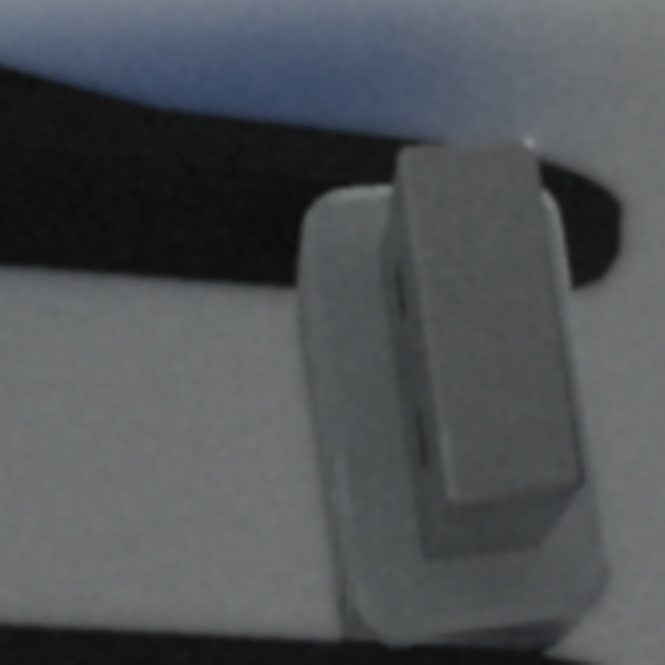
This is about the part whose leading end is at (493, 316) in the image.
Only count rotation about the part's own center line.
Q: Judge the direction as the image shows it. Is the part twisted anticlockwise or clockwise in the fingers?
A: Anticlockwise
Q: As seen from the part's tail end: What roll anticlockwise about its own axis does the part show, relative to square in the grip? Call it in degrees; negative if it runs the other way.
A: -10
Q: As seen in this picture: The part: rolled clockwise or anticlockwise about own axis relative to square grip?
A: Anticlockwise
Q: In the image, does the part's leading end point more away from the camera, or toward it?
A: Toward
